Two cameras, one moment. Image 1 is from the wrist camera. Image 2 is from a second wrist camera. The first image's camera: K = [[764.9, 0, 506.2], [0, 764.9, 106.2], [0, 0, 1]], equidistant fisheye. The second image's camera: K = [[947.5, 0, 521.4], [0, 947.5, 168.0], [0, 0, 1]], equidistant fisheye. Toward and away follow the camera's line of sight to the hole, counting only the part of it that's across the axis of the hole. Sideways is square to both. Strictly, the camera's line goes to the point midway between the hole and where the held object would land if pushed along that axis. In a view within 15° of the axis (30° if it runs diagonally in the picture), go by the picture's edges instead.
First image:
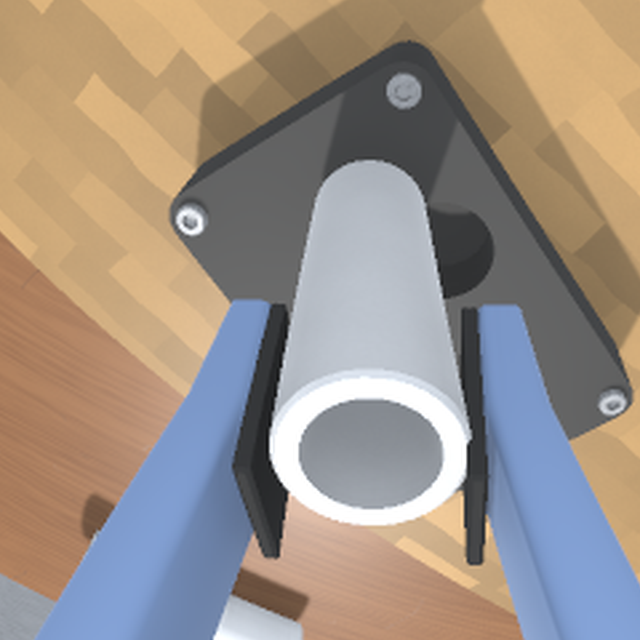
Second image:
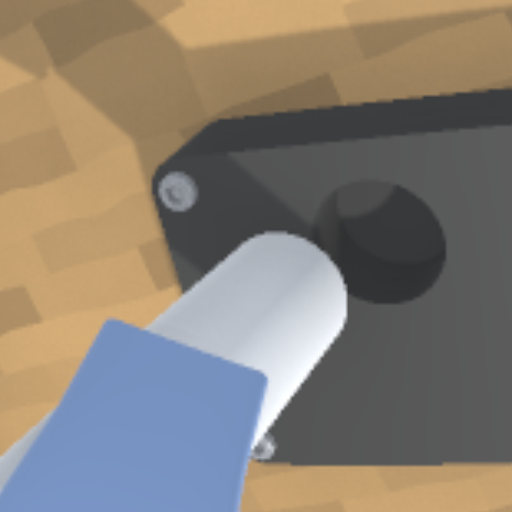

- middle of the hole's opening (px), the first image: [439, 252]
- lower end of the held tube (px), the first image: [370, 213]
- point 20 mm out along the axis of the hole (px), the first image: [439, 304]
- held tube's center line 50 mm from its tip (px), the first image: [369, 348]
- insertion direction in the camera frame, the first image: [-0.08, -0.29, 0.95]
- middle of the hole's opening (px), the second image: [377, 244]
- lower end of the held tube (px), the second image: [285, 294]
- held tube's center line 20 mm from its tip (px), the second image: [233, 349]
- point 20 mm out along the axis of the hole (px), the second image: [342, 309]
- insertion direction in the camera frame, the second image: [0.11, -0.38, 0.92]
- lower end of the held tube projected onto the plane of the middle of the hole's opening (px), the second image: [294, 281]
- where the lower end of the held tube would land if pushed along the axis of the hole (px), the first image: [372, 204]
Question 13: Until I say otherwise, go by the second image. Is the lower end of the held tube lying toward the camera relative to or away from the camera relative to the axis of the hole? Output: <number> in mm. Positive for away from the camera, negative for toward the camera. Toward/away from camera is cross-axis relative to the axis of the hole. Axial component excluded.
14.4
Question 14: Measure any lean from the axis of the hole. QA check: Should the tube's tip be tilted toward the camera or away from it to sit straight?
The tip should be tilted 4° toward the camera.
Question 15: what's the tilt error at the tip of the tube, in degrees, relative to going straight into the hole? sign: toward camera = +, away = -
-4°
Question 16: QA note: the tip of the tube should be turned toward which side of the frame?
Left
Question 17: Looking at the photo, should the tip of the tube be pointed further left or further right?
It should be pointed further left.
